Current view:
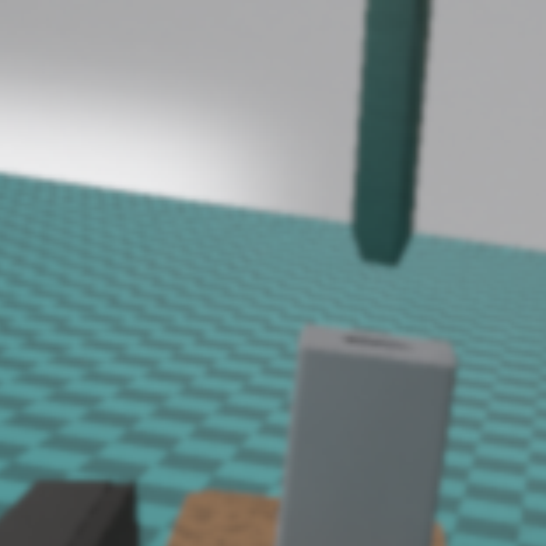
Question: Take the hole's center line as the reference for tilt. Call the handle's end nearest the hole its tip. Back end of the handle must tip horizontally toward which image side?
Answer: Right
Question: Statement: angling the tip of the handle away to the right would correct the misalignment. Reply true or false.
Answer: false
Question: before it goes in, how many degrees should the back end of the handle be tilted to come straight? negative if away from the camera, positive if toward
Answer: -8°
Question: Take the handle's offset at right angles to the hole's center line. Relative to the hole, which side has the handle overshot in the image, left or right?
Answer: Left
